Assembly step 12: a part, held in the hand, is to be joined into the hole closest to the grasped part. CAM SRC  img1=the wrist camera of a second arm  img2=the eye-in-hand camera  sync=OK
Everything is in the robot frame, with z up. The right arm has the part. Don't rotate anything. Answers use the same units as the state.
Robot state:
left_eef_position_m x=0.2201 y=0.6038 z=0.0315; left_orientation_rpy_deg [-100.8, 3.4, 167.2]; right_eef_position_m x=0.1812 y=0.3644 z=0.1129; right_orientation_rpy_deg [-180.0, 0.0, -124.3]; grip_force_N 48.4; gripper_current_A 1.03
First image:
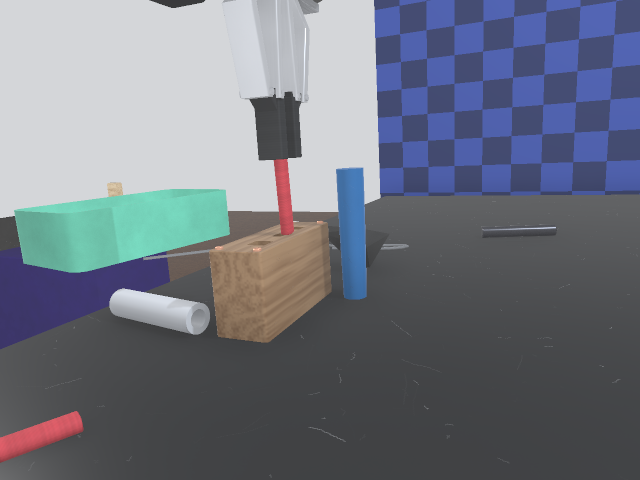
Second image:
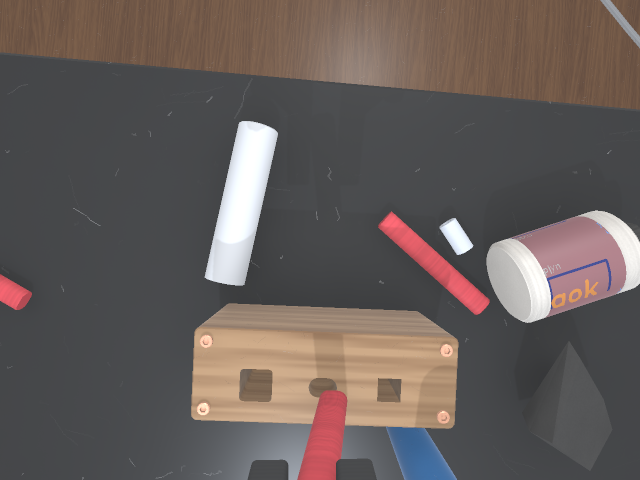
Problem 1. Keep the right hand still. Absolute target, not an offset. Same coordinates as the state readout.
x=0.1812 y=0.3644 z=0.1129

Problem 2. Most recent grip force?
48.4 N
